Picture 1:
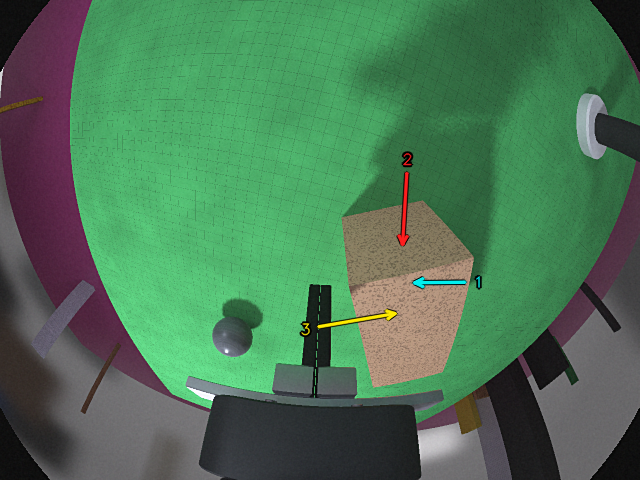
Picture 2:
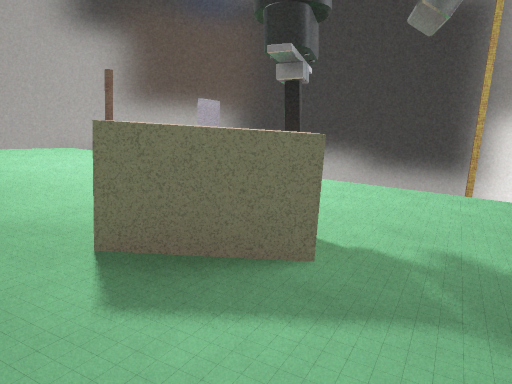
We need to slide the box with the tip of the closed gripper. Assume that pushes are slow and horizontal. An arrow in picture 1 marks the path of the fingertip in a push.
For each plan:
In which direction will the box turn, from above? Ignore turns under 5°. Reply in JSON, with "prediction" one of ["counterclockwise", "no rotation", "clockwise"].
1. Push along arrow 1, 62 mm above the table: {"prediction": "counterclockwise"}
